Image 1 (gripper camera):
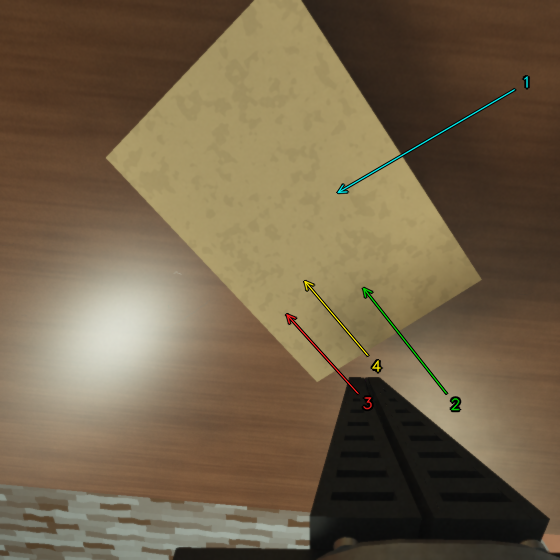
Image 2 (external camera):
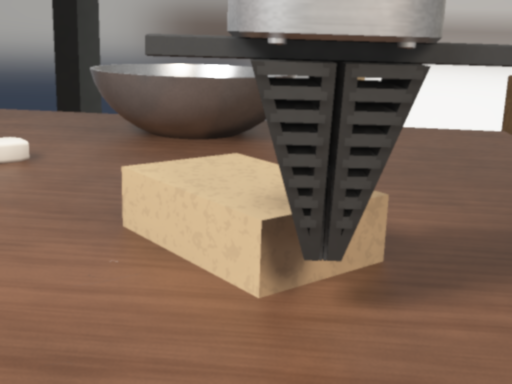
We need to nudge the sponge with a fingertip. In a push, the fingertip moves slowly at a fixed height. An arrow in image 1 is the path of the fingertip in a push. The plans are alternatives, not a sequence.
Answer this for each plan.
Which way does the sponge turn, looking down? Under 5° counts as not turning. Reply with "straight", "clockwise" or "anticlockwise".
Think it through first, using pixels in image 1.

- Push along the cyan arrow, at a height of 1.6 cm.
Center of mass: (302, 213)
Path: (514, 89) to (338, 192)
The line of the push goes through the center of mass.
That leaves almost no lever to turn it.
Answer: straight

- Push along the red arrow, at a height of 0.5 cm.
Center of mass: (302, 213)
Path: (358, 393) to (287, 314)
Looking along the push, its line passes 3.1 cm left of the center of mass.
Pushing on the left turns it clockwise.
Answer: clockwise

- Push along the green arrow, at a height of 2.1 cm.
Center of mass: (302, 213)
Path: (446, 393) to (363, 288)
Looking along the push, its line passes 0.1 cm right of the center of mass.
That leaves almost no lever to turn it.
Answer: straight
